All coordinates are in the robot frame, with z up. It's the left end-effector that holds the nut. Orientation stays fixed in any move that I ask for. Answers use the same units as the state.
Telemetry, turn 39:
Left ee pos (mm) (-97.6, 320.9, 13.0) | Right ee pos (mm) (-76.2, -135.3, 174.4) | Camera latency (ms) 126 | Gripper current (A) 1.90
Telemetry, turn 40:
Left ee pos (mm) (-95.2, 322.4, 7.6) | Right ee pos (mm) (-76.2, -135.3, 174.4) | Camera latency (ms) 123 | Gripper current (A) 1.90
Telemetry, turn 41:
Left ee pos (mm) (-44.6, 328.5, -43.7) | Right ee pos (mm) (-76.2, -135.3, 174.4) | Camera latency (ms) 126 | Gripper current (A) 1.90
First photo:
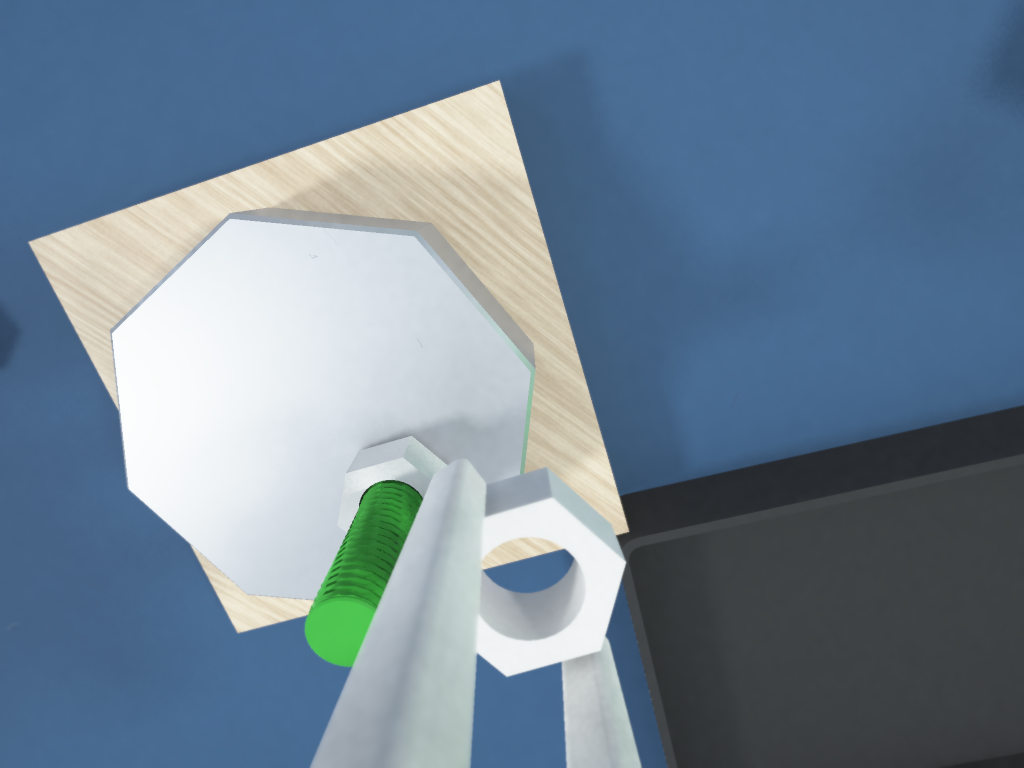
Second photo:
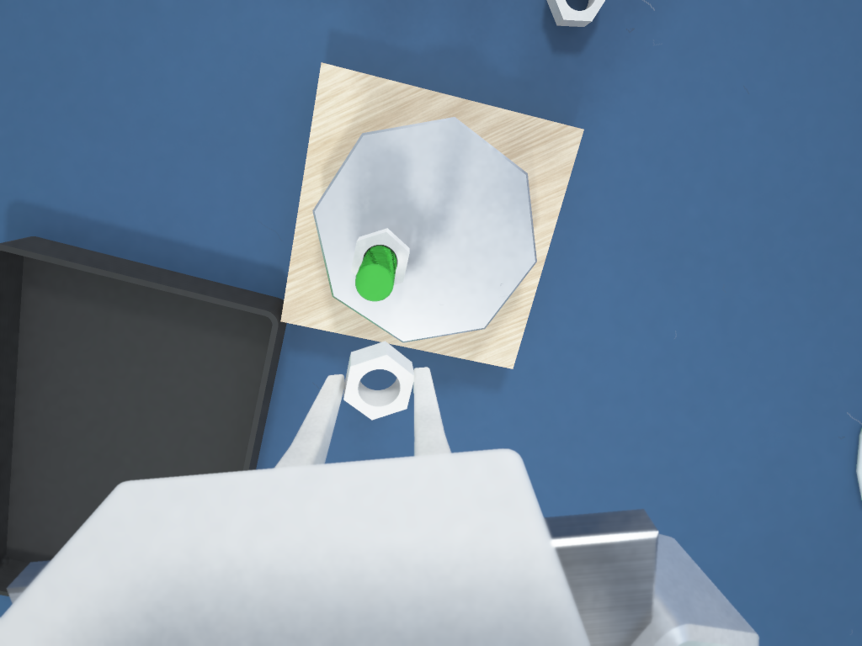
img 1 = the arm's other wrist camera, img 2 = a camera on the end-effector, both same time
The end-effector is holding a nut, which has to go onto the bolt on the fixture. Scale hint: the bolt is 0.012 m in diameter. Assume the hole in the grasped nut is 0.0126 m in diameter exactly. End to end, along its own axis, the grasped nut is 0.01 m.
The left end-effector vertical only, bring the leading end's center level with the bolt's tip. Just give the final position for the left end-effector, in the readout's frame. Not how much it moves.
(-44.6, 328.5, -45.1)
